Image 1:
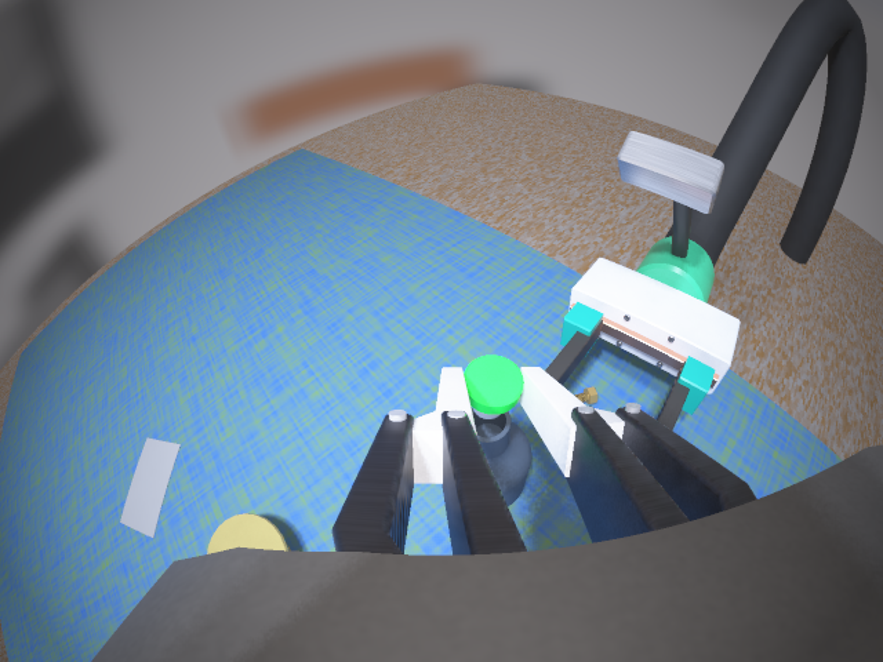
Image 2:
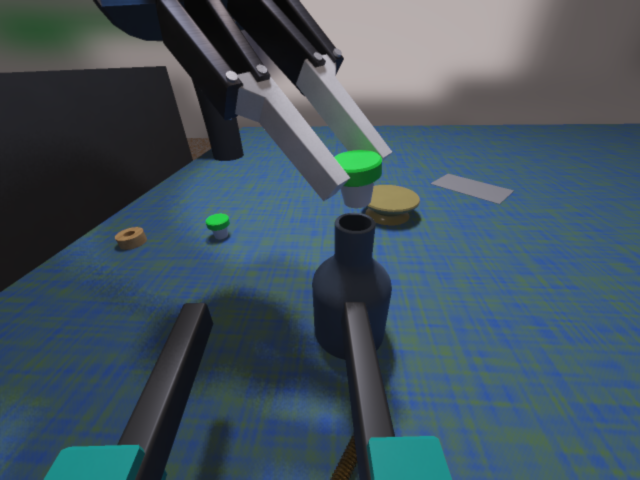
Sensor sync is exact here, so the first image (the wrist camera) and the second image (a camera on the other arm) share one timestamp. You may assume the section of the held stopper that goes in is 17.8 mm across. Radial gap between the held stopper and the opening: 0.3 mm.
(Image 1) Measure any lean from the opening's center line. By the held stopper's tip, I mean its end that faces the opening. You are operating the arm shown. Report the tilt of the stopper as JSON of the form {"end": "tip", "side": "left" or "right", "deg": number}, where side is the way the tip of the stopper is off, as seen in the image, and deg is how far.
{"end": "tip", "side": "left", "deg": 7}

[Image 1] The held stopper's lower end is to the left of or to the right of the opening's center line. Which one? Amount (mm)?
Right, 0.4 mm

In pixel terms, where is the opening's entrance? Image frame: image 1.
(487, 420)

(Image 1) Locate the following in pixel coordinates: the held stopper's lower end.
(488, 405)

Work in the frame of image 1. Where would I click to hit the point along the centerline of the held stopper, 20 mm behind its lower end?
(493, 382)

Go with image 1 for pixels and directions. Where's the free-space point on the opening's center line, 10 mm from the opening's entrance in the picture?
(487, 411)

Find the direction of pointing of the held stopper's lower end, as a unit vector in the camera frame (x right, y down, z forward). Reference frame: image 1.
[0.00, 0.63, 0.77]

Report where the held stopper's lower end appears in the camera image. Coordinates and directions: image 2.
(357, 201)

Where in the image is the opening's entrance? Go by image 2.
(355, 222)

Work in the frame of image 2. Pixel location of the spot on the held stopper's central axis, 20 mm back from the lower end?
(355, 165)

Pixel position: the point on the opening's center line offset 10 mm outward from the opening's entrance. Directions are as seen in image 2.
(356, 206)

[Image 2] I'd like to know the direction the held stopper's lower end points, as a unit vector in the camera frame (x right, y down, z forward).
[0.13, 0.79, 0.60]

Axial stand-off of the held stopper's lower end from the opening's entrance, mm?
13.7 mm

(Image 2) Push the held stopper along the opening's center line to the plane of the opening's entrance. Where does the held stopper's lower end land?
(356, 223)

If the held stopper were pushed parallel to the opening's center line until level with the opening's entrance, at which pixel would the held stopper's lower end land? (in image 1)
(488, 418)

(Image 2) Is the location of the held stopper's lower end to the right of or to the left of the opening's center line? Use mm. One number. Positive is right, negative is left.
0.6

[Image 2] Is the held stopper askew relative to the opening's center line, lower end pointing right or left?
Right

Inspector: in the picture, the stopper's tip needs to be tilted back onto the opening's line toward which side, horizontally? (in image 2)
Left
